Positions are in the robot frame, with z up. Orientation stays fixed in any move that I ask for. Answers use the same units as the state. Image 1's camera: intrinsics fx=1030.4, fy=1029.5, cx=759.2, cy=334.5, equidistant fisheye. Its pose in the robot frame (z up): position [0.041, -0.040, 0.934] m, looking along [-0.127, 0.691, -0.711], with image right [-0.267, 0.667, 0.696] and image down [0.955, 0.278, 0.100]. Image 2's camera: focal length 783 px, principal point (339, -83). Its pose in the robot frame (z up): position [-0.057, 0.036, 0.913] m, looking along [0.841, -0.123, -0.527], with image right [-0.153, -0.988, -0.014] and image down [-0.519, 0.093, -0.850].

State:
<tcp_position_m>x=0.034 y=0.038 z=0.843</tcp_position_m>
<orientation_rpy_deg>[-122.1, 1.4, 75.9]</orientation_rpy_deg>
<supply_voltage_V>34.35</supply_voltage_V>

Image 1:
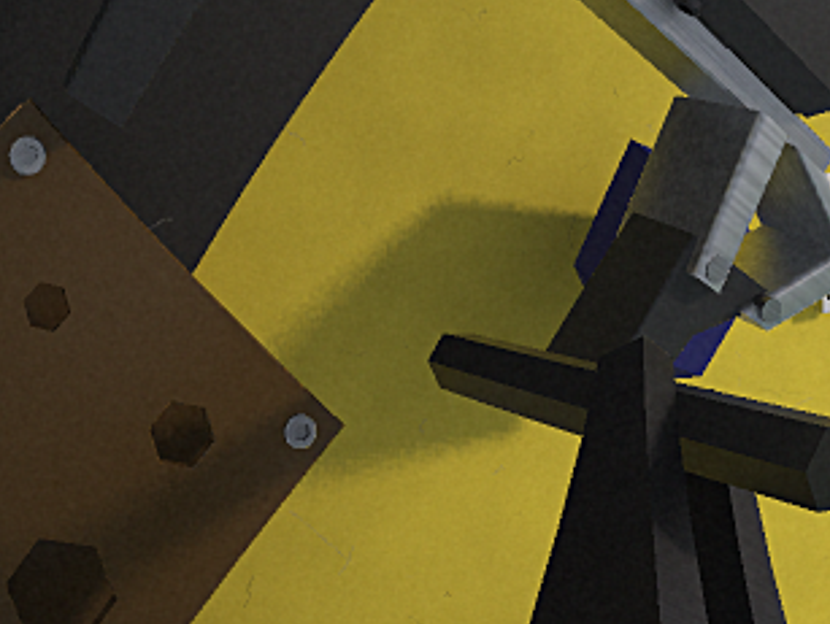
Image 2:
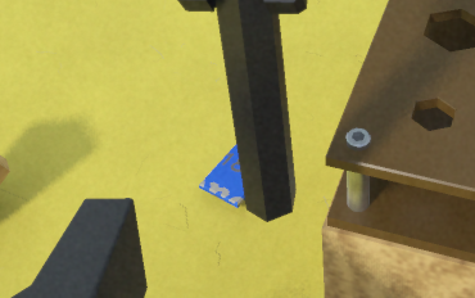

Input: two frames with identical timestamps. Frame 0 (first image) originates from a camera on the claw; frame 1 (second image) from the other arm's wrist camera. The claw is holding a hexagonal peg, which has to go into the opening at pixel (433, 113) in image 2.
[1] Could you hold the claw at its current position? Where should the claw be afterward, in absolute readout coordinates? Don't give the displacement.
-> x=0.034 y=0.038 z=0.843

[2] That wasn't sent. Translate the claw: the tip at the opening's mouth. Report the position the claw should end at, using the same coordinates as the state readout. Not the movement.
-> x=0.056 y=0.002 z=0.836
